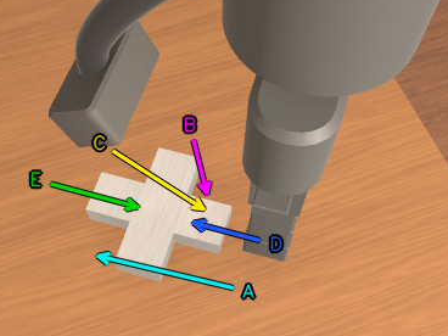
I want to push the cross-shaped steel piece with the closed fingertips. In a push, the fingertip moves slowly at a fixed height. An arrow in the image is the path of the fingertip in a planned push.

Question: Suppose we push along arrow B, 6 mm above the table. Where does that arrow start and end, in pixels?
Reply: From (193, 141) to (206, 193)

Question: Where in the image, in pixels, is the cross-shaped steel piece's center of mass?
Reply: (159, 212)

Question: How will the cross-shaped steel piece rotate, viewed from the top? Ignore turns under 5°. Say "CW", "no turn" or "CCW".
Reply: CW
